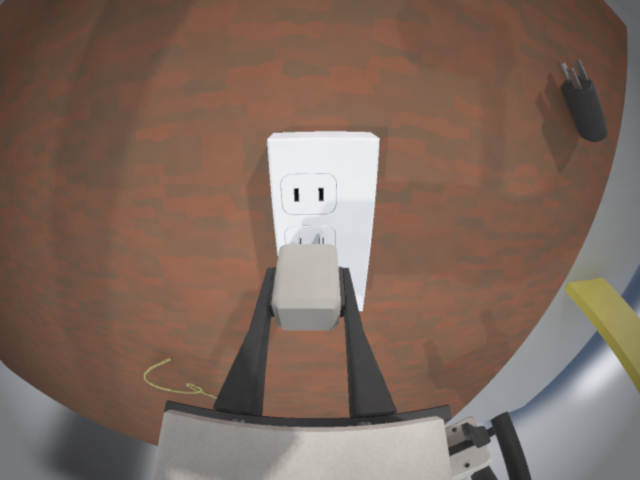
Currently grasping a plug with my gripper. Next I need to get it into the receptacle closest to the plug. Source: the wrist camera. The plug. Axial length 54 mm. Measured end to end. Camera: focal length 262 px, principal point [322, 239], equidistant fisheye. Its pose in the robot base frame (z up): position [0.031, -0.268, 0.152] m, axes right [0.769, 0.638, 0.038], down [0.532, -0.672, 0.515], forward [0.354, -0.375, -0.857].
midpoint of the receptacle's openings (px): [310, 243]
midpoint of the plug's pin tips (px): [309, 234]
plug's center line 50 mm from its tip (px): [306, 312]
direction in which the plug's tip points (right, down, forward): [-0.01, -0.67, 0.74]
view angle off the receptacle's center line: 32°
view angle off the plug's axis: 41°
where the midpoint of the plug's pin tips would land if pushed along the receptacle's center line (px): [309, 233]
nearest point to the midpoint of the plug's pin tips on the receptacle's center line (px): [310, 244]
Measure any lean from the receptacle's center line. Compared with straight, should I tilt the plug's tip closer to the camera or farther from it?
Farther from the camera.
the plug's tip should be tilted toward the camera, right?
no
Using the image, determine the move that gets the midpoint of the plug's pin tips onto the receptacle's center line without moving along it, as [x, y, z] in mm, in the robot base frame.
[4.1, -4.8, 0.0]
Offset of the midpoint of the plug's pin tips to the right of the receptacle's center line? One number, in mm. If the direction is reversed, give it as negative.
0
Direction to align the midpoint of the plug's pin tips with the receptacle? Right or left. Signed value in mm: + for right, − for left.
0
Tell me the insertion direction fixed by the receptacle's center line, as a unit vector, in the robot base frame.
[0.00, 0.00, -1.00]
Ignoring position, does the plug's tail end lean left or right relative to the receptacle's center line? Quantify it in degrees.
left, 1°
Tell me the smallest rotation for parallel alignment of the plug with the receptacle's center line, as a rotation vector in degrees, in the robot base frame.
[-9, -6, 0]
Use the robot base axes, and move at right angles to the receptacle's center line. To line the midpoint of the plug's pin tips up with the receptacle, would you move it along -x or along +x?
+x
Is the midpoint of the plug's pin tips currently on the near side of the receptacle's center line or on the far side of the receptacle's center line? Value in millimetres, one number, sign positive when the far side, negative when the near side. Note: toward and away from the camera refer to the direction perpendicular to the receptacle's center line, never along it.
-6
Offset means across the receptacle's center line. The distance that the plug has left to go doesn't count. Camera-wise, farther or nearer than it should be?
Nearer
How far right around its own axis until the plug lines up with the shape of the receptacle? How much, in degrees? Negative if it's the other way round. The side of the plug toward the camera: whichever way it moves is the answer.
0
